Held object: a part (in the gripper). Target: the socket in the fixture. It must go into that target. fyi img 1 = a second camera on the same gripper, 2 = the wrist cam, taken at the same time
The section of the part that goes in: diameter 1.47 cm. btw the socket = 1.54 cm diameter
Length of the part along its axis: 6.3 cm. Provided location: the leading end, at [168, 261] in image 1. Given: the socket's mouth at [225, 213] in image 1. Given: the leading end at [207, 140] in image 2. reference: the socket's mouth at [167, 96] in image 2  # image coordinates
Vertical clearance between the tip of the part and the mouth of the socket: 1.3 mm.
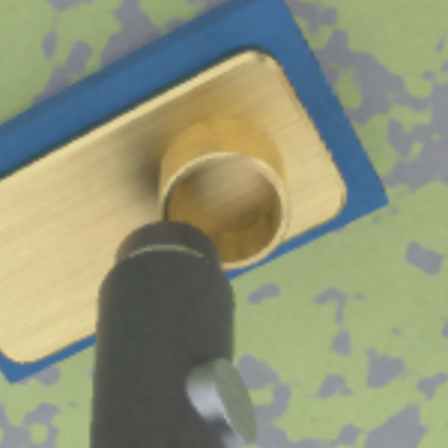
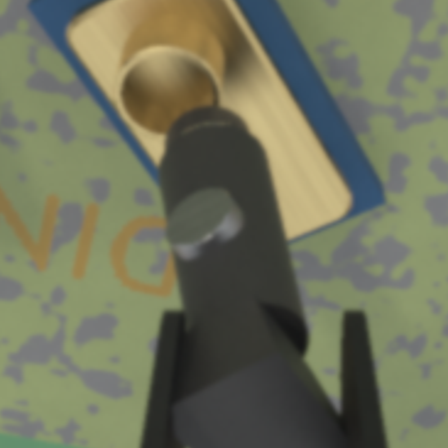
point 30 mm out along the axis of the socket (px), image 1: [234, 334]
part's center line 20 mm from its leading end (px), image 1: [163, 362]
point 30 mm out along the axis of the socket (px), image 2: [148, 204]
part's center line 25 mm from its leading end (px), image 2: [227, 234]
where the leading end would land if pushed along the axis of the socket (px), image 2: [207, 136]
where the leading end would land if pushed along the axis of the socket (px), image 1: [168, 256]
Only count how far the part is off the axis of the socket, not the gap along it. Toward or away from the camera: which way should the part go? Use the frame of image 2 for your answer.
Toward the camera
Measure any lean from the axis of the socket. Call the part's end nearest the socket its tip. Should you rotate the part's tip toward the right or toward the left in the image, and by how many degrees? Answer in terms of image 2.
Toward the right, 9.6°
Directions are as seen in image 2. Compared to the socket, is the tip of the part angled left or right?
Left.
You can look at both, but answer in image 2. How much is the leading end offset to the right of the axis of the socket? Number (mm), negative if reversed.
7.6
